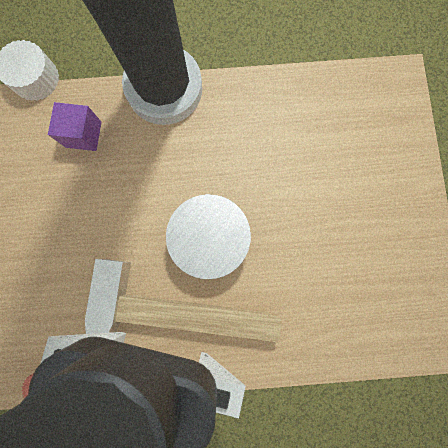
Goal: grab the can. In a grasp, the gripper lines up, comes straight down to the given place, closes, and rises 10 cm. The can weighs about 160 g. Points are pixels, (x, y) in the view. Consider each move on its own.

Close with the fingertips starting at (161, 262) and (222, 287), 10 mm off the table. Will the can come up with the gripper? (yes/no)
no

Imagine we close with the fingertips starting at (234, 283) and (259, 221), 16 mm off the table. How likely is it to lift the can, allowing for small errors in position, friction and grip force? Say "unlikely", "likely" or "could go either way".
unlikely
